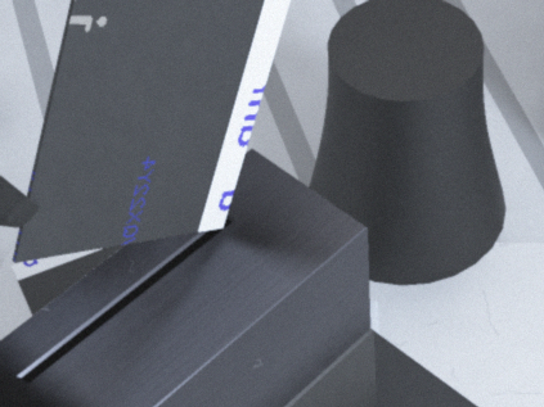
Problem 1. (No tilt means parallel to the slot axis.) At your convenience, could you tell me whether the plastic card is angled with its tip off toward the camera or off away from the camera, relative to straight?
Toward

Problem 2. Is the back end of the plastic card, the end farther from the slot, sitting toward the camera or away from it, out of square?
Away from it

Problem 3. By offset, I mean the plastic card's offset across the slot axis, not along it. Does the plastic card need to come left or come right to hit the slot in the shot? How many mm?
Left, 1.8 mm

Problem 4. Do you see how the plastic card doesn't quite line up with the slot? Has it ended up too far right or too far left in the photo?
It's ended up too far right.

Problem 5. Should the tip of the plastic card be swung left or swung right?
It should be swung right.

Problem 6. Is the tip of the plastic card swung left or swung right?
It's swung left.

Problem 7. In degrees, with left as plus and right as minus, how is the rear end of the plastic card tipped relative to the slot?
-27°
